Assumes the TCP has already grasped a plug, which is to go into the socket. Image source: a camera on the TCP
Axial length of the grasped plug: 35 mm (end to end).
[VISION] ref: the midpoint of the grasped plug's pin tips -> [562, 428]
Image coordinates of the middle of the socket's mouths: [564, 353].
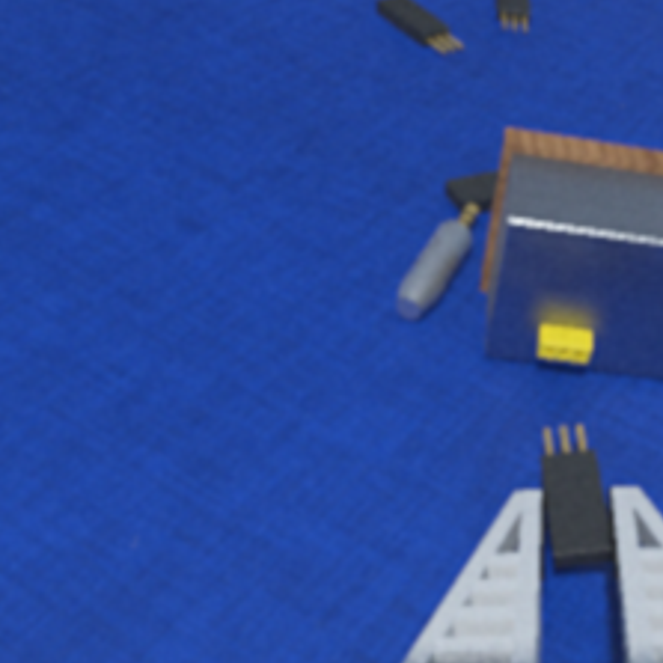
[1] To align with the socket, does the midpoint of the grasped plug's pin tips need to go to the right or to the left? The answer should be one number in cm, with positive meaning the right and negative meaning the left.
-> +0.07

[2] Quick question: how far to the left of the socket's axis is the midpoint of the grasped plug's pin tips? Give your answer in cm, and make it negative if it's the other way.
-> +0.07

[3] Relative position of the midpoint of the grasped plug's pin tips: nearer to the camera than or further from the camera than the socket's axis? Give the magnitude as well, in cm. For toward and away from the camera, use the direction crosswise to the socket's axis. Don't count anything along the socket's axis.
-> 0.13 cm nearer

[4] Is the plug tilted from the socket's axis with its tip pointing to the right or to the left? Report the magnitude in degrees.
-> 6° left

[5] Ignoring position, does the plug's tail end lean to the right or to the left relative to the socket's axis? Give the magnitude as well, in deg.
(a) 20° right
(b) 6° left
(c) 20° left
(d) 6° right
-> d

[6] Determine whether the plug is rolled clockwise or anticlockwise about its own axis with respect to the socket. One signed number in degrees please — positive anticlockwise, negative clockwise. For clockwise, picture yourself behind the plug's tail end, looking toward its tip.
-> +13

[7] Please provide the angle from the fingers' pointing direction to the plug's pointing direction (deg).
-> 20

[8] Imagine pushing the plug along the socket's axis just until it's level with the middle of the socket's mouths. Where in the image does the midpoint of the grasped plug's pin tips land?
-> [561, 349]
